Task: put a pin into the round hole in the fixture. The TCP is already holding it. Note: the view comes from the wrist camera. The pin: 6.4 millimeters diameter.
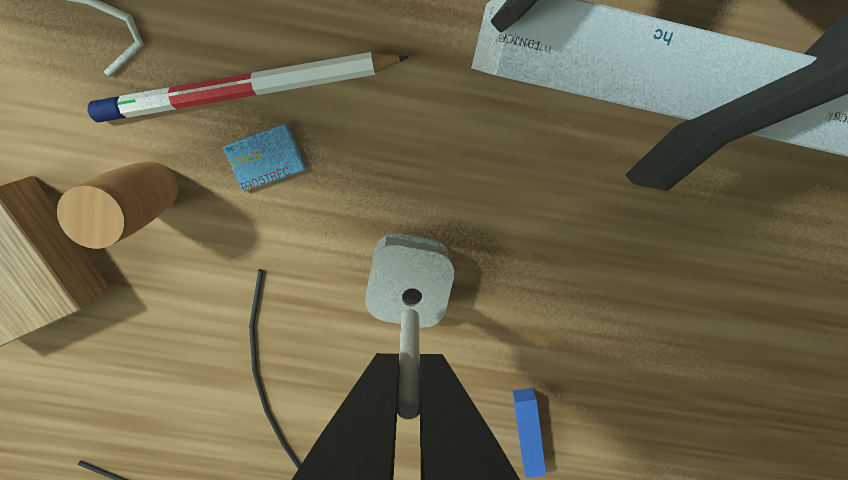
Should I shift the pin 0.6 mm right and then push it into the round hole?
Yes. It's already straight, so go ahead.

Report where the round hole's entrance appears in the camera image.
x=412, y=297

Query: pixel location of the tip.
x=410, y=316

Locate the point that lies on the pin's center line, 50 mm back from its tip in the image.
x=408, y=396

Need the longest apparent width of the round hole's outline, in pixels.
20 px

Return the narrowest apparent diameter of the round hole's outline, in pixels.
18 px

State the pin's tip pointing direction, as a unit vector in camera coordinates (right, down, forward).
[-0.01, -0.32, 0.95]

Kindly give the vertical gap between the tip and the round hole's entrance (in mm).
16.5 mm

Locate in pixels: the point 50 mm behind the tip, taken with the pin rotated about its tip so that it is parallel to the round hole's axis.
x=408, y=396

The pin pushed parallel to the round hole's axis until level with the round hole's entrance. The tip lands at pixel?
x=410, y=297

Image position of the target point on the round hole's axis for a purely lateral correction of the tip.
x=412, y=316
